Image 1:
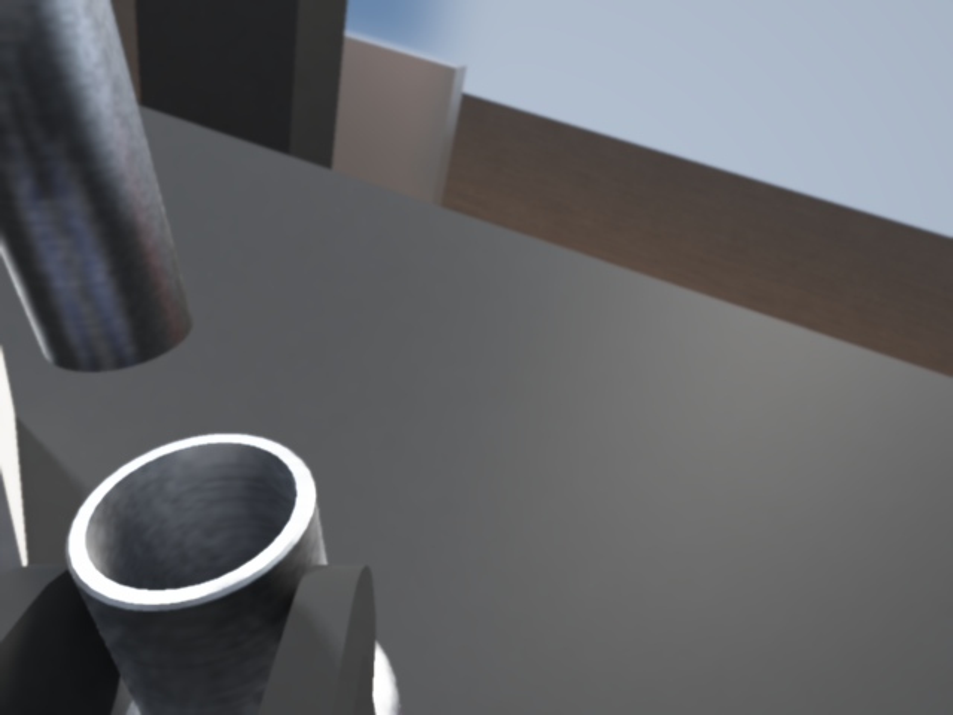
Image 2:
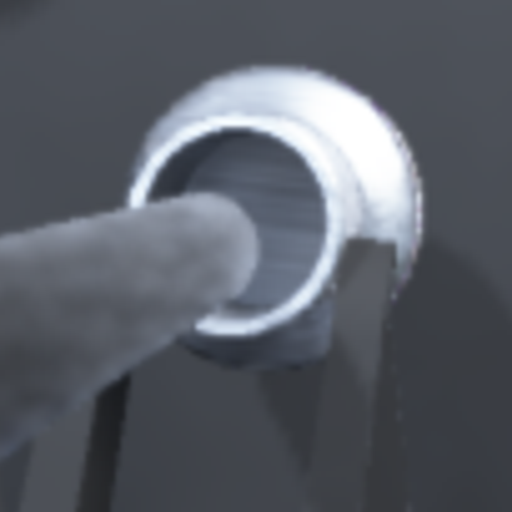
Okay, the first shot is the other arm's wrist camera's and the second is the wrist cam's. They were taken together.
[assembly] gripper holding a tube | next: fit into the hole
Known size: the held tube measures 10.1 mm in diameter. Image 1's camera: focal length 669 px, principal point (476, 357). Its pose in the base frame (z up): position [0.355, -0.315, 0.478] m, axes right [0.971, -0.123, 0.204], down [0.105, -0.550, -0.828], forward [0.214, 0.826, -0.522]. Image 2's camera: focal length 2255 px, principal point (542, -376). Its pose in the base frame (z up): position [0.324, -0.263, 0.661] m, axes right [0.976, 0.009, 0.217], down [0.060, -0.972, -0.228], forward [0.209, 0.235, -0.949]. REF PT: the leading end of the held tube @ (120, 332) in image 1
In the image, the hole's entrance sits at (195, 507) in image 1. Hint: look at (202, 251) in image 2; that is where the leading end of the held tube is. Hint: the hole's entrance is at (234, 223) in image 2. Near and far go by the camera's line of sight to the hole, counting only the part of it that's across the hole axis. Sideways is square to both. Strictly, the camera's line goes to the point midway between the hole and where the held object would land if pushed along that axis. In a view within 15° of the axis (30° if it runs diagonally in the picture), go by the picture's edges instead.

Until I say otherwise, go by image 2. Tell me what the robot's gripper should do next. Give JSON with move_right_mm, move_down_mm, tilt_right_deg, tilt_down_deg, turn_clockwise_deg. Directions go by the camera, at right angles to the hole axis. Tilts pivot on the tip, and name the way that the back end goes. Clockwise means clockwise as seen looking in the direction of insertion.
{"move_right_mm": 0.6, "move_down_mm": -2.0, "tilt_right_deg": 0, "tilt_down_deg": -1, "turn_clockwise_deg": 0}
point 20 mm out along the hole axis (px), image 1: (138, 322)
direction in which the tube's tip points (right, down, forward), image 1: [-0.02, 0.82, 0.57]
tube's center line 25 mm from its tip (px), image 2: (164, 267)
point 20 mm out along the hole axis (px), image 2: (210, 228)
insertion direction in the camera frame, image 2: [-0.02, 0.23, 0.97]
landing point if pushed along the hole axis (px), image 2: (227, 244)
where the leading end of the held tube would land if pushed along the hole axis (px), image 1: (183, 523)
